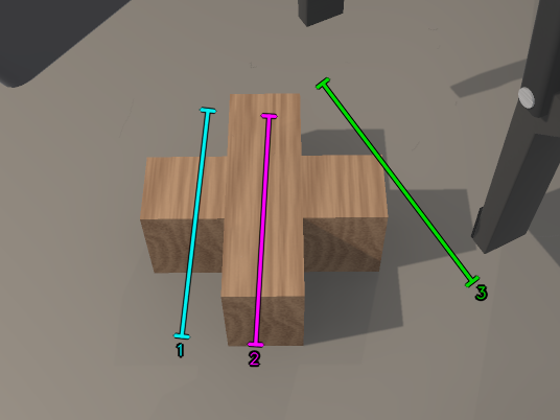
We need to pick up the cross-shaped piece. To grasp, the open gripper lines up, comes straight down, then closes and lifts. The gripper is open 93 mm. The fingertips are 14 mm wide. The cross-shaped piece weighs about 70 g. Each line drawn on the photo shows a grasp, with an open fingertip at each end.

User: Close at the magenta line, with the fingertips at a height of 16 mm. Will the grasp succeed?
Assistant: Yes.
